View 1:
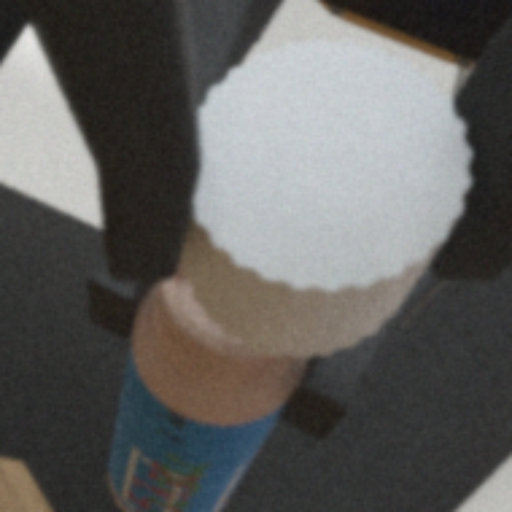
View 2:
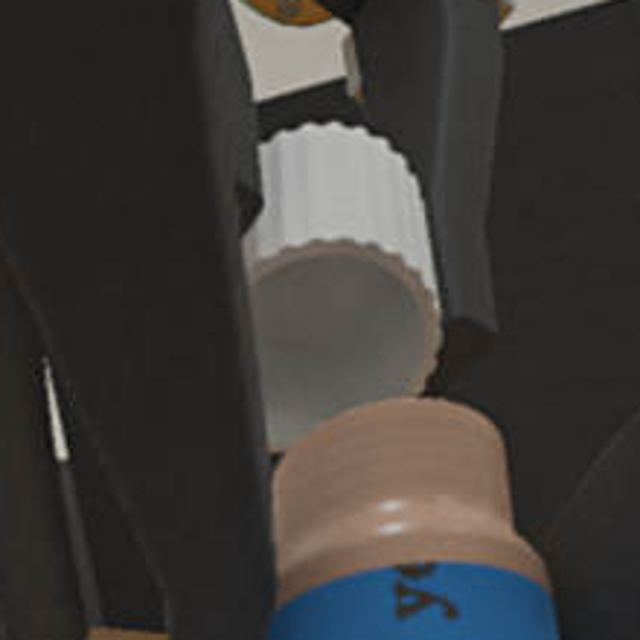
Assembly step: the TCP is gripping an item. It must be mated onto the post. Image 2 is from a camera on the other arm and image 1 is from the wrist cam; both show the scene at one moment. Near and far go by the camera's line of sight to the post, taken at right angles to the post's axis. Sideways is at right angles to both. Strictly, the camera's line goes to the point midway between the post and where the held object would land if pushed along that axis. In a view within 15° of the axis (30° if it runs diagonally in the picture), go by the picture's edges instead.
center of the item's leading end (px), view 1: (295, 250)
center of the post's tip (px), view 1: (241, 284)
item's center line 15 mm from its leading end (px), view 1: (310, 202)
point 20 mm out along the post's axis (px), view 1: (267, 216)
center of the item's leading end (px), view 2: (316, 358)
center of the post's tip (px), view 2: (384, 474)
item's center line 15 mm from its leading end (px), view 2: (311, 291)
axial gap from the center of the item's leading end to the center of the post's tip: 0.0228 m
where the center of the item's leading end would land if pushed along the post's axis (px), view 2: (325, 500)
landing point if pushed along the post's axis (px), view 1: (262, 324)

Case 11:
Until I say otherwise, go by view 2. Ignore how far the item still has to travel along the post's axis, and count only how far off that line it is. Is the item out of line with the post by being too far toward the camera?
No

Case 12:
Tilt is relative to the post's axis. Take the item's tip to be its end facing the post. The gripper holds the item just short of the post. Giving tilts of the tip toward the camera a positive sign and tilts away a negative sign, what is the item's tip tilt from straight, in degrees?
+12°

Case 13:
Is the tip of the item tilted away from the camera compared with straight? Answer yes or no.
no

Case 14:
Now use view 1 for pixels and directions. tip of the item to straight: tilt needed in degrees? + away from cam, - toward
-11°
